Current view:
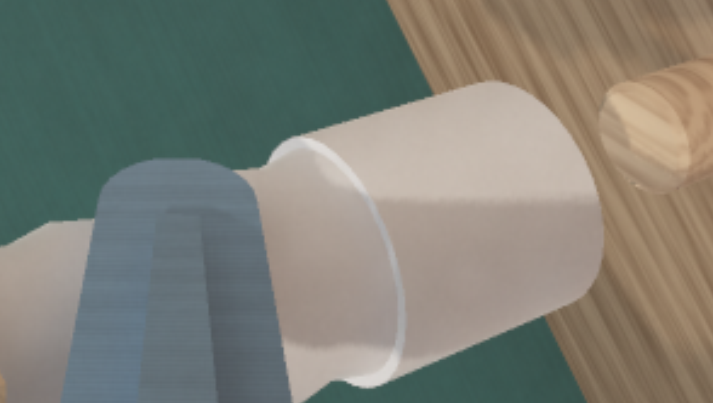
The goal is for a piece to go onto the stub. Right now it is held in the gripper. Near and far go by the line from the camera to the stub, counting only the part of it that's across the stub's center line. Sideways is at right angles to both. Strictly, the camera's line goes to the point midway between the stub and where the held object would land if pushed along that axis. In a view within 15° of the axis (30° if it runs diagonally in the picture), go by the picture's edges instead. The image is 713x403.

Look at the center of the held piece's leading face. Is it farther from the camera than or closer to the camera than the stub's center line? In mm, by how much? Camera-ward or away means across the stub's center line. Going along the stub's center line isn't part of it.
Farther, 2.2 mm
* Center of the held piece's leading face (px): (519, 190)
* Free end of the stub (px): (636, 139)
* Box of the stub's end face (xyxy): [599, 92, 676, 187]
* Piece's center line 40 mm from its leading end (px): (125, 331)
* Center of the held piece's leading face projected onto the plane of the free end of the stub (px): (624, 152)
